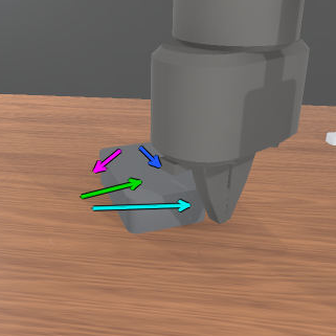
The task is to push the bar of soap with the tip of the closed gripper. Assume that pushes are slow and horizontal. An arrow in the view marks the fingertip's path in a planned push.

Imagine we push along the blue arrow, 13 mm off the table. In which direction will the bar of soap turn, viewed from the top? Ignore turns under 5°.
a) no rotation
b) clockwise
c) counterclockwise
b
